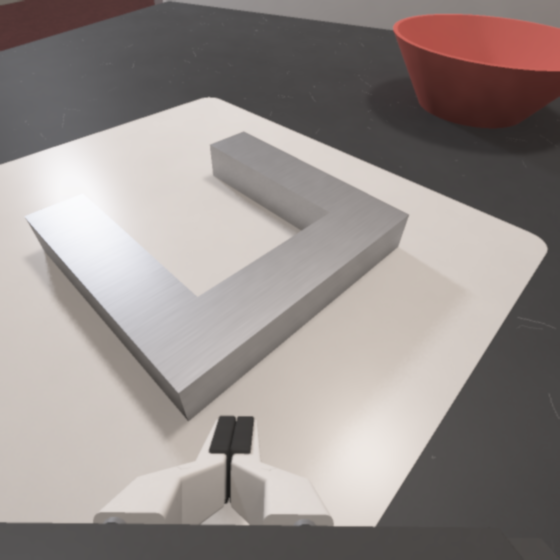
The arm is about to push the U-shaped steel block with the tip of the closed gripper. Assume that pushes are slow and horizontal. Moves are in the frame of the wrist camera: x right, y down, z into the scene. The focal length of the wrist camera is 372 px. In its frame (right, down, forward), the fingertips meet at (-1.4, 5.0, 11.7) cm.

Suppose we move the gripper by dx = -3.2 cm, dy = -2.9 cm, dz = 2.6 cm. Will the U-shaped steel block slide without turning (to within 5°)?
No

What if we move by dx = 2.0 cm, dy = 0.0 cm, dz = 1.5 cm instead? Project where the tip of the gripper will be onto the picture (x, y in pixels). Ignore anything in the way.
(296, 421)
